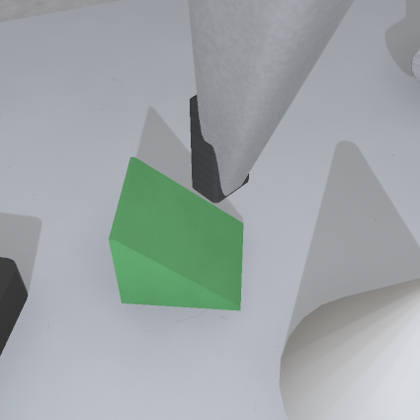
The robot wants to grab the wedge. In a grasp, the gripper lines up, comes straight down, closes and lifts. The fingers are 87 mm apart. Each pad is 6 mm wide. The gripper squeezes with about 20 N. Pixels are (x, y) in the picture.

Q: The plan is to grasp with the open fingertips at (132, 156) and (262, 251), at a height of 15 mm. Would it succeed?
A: No
